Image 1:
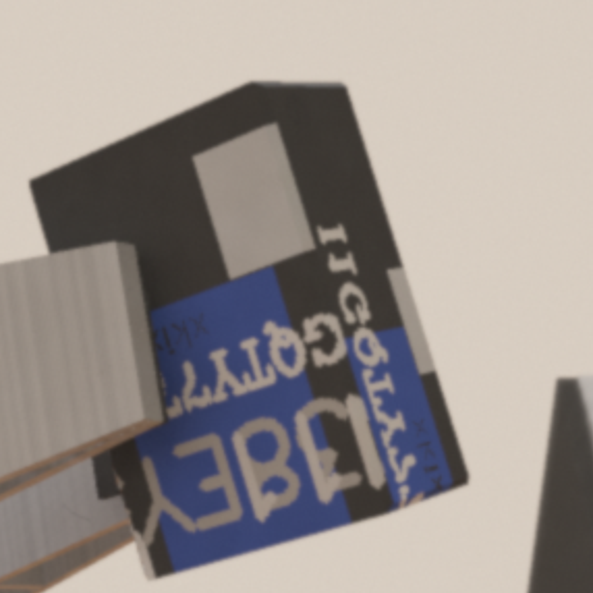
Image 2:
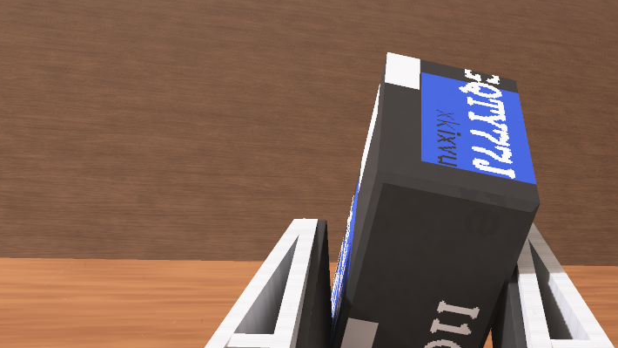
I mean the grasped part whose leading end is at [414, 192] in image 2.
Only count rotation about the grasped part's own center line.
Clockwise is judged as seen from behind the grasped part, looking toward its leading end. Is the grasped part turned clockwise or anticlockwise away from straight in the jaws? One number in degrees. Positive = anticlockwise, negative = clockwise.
-12.5
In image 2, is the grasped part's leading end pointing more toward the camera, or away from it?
away
